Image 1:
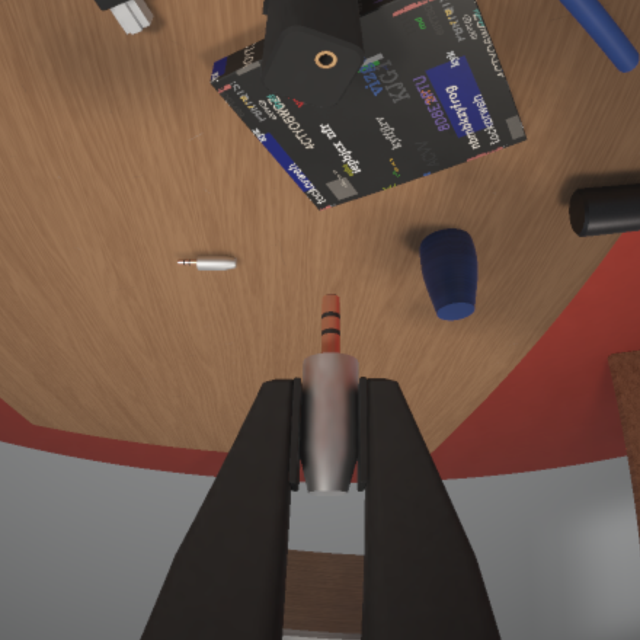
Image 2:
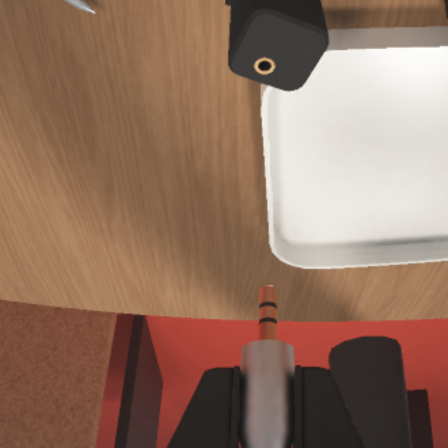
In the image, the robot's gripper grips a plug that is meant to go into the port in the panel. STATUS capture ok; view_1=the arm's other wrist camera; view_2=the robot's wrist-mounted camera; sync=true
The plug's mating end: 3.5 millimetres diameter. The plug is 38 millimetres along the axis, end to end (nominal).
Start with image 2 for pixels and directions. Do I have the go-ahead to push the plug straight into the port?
Yes. It's lined up and straight, so slide it straight in.
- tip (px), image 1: [330, 296]
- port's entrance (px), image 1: [325, 59]
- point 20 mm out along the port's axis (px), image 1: [327, 107]
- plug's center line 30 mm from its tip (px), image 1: [329, 447]
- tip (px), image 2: [267, 287]
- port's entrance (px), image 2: [264, 65]
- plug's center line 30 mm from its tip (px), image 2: [266, 429]
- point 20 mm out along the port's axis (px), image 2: [266, 110]
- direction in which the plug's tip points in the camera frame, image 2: [0.07, -0.69, 0.72]
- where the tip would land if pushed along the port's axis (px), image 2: [263, 66]
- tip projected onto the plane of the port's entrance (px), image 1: [326, 59]
